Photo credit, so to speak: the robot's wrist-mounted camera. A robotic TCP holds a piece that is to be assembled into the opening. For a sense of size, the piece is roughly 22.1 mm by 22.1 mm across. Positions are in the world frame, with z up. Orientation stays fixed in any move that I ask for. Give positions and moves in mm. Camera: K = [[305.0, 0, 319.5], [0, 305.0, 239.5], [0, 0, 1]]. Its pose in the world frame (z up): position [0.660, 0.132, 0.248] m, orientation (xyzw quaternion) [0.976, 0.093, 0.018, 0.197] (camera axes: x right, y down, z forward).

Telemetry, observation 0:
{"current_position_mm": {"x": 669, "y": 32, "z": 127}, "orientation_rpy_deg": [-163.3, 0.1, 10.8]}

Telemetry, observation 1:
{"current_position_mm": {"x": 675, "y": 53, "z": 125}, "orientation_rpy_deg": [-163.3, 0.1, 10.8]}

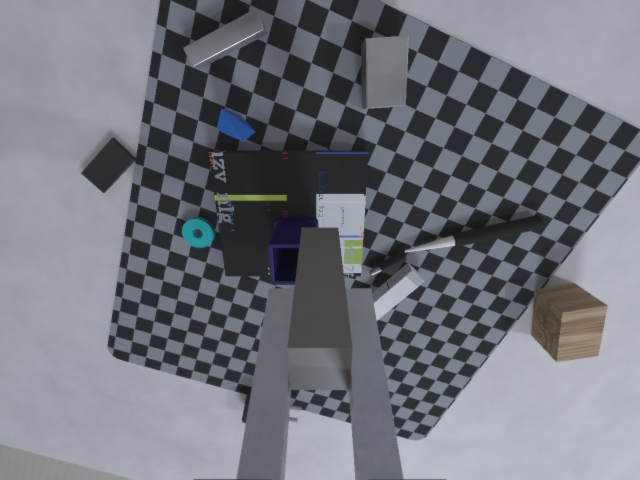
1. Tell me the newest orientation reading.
[-163.3, 0.1, 10.8]
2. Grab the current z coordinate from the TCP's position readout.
125 mm
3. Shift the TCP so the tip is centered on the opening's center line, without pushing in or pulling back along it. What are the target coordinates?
{"x": 660, "y": 30, "z": 125}
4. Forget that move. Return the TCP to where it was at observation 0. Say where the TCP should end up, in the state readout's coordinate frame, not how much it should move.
{"x": 669, "y": 32, "z": 127}
